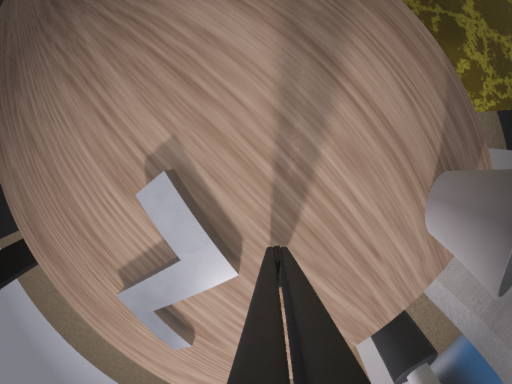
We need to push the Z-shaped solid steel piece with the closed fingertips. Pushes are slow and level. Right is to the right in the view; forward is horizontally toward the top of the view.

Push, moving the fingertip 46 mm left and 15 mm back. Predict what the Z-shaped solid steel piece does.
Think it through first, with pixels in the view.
The push goes from (276, 258) to (205, 274).
In the view, it goes mostly left.
The center of mass is at (168, 284).
The push's line passes through the center of mass.
Pushing left, through the center of mass, slides it with almost no turn.
Answer: It slides along with almost no turn.

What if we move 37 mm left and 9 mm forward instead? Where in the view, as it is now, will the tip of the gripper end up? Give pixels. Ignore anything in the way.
(215, 243)

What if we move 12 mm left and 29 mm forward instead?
(257, 214)
